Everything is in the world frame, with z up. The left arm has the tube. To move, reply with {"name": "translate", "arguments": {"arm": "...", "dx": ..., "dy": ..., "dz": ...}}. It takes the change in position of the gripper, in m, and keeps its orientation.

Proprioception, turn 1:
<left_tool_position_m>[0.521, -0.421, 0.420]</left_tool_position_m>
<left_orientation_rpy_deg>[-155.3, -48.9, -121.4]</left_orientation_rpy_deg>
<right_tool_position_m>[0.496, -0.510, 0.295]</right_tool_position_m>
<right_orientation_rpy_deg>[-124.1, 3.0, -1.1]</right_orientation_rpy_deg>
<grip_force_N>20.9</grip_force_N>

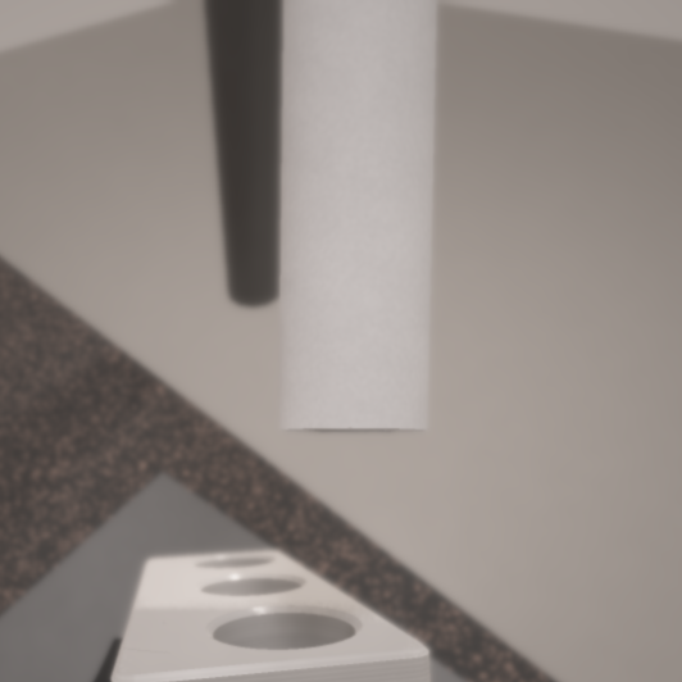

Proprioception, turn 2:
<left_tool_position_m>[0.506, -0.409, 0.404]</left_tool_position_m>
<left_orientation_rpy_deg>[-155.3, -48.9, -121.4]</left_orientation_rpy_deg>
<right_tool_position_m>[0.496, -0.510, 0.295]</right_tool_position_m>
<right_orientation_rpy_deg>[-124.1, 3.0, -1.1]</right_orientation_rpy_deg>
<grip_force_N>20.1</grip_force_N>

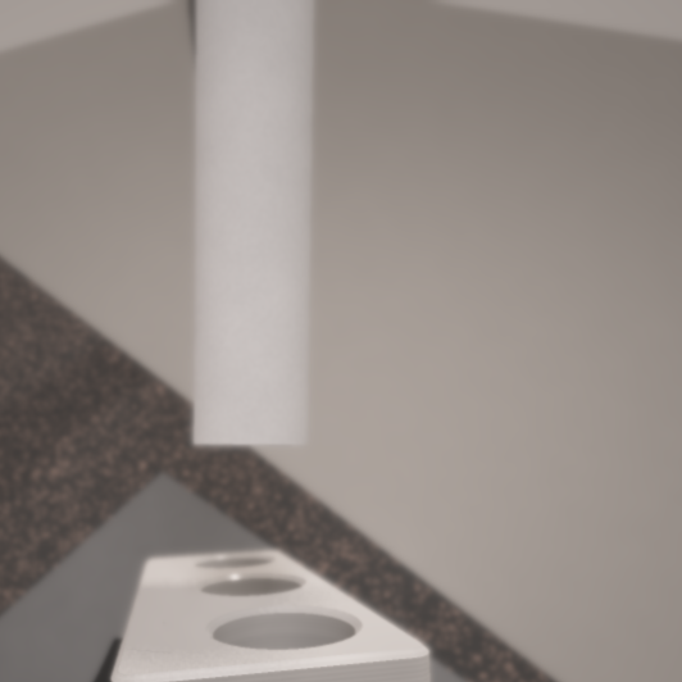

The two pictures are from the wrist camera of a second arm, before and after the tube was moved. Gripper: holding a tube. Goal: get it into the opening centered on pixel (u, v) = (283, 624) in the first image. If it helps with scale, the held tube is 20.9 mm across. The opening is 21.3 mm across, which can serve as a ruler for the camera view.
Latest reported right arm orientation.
[-124.1, 3.0, -1.1]
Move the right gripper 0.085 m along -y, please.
{"name": "translate", "arguments": {"arm": "right", "dx": 0.000, "dy": -0.085, "dz": 0.000}}
